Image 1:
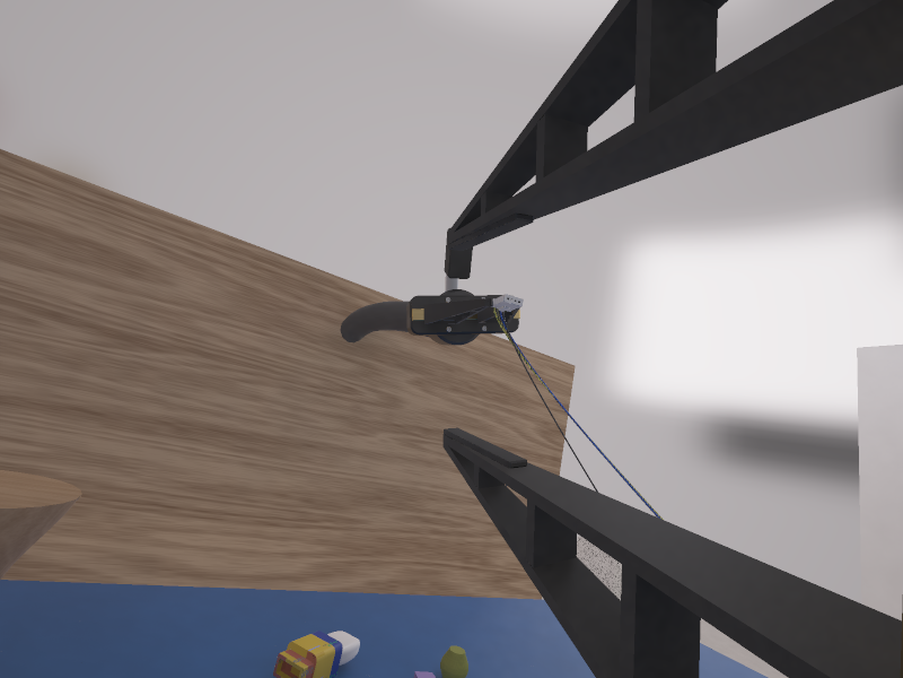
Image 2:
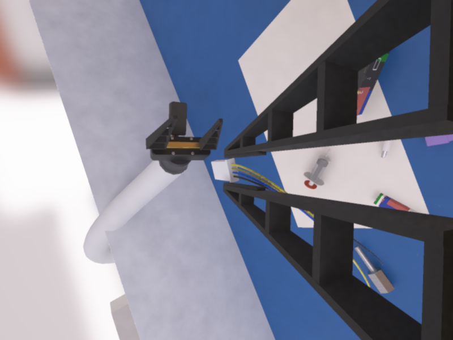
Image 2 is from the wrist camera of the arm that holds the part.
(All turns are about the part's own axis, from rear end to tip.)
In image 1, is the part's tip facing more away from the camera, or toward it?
Toward

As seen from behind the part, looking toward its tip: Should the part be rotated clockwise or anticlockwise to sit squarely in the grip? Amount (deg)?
Clockwise, 16°

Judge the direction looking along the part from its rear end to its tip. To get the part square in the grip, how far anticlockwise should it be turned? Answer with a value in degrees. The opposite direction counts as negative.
-16

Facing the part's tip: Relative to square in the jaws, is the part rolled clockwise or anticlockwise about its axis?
Clockwise
